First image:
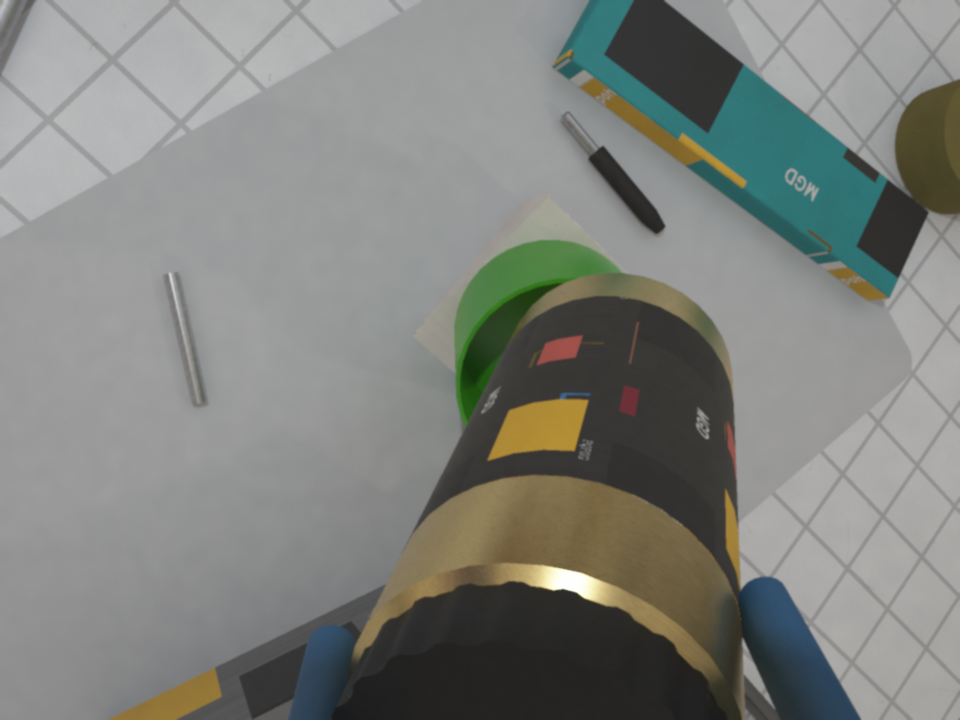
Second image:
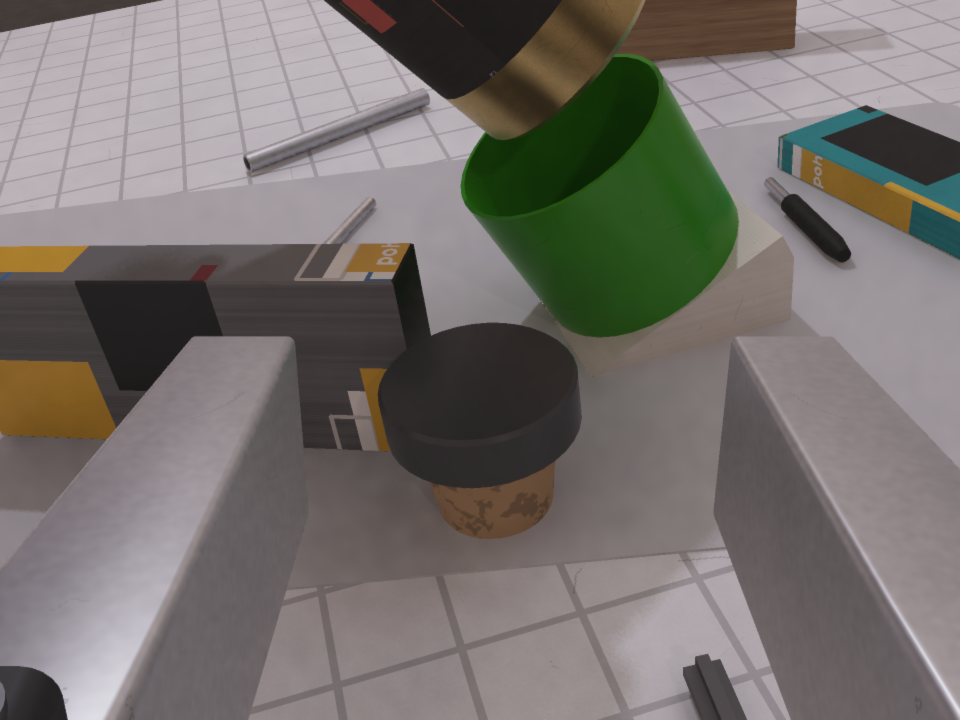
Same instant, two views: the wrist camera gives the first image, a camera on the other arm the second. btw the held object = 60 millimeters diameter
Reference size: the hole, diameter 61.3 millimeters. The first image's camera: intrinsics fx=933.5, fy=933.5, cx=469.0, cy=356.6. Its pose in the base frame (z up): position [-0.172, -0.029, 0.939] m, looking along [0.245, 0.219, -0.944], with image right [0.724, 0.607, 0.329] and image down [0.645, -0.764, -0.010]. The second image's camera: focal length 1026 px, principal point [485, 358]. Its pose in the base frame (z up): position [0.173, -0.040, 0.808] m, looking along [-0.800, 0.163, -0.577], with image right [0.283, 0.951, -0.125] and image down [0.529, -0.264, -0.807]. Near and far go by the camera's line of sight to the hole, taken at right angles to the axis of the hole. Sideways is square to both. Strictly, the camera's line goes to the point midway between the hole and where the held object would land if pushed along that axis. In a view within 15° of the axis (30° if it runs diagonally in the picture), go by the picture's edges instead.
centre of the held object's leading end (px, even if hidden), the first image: [616, 376]
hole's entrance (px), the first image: [565, 384]
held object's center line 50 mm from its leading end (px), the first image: [595, 471]
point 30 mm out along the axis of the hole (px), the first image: [579, 426]
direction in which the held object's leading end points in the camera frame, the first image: [0.23, -0.40, 0.89]
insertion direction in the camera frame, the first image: [-0.02, -0.33, 0.94]
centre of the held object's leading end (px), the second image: [568, 49]
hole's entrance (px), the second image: [557, 134]
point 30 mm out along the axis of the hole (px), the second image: [499, 49]
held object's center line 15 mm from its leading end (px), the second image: [527, 12]
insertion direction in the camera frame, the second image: [0.54, 0.60, 0.59]
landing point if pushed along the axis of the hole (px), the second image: [602, 103]
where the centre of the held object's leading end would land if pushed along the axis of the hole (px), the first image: [605, 353]
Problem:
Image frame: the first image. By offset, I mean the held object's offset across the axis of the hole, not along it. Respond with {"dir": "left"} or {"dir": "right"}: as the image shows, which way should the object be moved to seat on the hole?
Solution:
{"dir": "left"}
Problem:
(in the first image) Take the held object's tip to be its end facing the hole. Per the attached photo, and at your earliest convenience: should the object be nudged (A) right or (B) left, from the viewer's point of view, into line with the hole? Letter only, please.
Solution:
B
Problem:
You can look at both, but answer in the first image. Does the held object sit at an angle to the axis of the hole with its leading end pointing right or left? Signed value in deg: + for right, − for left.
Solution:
16
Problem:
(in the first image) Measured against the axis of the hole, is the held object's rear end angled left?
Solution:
yes
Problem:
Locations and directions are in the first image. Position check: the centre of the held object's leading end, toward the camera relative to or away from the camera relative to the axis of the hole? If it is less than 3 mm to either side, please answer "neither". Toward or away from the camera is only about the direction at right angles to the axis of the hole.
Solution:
toward
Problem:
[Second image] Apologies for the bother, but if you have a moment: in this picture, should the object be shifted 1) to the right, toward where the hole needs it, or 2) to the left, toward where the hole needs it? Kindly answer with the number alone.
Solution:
2
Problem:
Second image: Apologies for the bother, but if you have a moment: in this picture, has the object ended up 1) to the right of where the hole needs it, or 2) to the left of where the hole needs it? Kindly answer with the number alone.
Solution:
1
